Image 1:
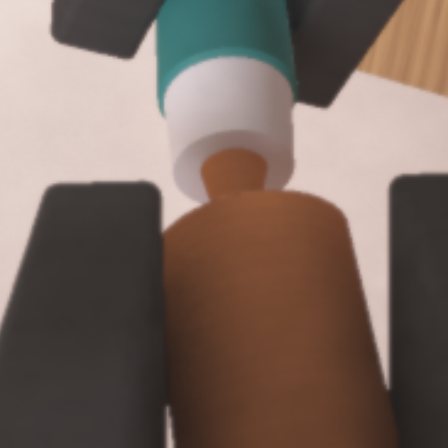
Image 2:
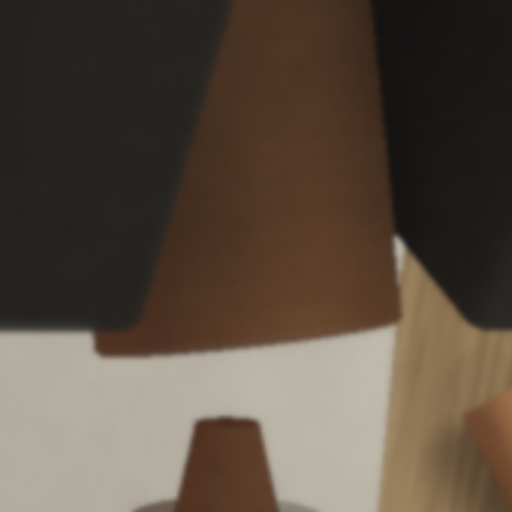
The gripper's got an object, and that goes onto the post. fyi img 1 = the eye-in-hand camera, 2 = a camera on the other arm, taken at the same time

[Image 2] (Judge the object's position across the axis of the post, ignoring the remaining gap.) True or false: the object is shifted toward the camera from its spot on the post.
True
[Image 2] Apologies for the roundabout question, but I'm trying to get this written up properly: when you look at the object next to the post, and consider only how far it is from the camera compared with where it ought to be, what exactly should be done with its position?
Move it farther from the camera
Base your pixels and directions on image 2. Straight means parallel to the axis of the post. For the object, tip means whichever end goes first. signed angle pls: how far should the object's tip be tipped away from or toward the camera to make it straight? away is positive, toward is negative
+3°
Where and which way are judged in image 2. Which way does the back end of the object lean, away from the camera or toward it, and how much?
Away from the camera, 3 degrees.
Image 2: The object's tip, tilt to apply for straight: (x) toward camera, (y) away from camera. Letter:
y
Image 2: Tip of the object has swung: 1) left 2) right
2
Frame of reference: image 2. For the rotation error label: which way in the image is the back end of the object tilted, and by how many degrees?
Left, 7°
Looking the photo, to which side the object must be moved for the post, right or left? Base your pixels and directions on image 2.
Left
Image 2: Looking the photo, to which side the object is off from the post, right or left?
Right
